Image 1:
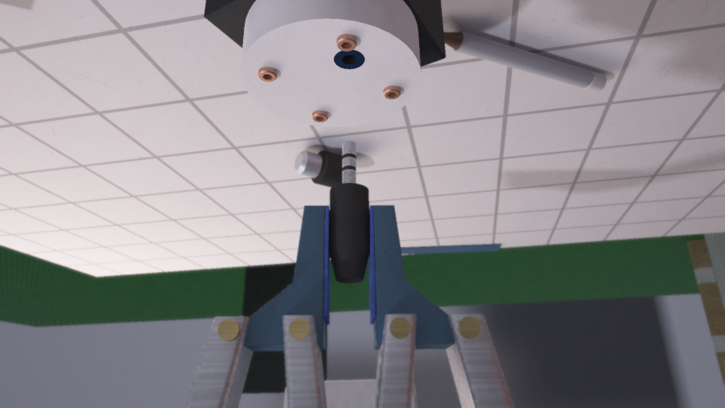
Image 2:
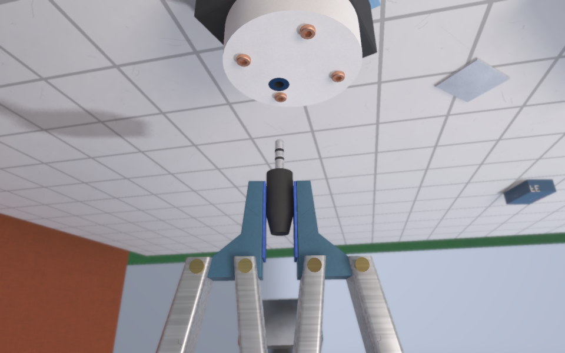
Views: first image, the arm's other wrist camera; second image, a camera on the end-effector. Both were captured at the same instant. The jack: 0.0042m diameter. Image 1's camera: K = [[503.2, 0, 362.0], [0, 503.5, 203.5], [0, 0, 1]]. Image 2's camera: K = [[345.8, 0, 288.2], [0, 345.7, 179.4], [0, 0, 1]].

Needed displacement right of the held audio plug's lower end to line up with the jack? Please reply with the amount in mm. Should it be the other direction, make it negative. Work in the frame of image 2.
-0.1

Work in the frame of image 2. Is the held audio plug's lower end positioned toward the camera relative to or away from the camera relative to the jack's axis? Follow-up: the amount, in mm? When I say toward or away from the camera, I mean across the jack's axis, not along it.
away, 0.2 mm
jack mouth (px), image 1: (349, 59)
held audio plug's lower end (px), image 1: (349, 142)
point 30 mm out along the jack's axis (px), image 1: (349, 153)
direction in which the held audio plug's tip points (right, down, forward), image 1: [-0.01, -0.93, 0.37]
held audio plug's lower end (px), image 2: (279, 140)
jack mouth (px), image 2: (278, 84)
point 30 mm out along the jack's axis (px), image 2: (279, 147)
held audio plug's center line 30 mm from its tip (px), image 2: (279, 214)
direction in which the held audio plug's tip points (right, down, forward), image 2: [-0.01, -0.93, 0.38]
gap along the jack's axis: 26.7 mm
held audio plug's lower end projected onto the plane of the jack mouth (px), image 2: (279, 84)
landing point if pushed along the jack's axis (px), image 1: (348, 59)

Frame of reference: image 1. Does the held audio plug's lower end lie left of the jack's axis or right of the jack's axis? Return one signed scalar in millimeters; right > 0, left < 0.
-0.1
